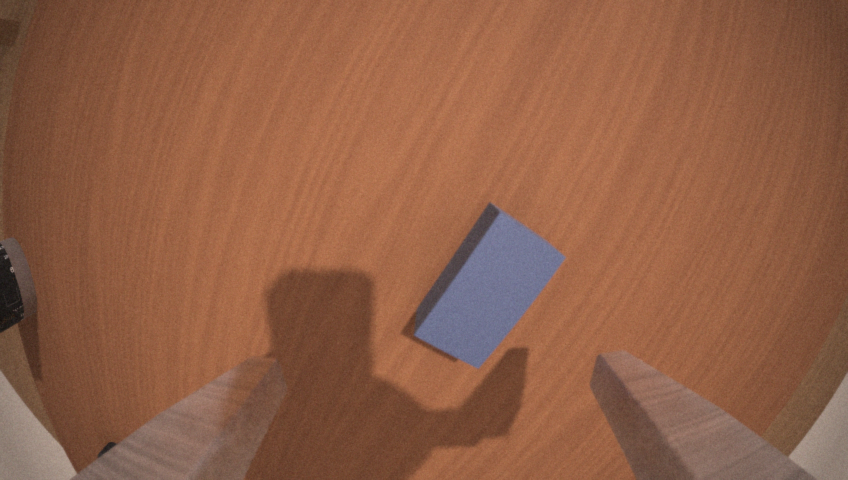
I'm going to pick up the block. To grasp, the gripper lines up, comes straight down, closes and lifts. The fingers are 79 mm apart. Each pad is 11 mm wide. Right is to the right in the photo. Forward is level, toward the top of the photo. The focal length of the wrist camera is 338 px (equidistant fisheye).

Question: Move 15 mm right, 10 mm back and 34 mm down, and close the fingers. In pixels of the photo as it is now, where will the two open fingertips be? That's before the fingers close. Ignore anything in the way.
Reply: (367, 342) and (588, 333)

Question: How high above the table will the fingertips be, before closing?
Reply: 6 mm

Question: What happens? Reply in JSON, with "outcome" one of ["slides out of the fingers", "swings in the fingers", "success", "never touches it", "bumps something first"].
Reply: {"outcome": "slides out of the fingers"}

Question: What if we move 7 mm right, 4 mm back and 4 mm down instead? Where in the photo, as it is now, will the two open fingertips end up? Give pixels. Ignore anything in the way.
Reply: (314, 382) and (606, 372)
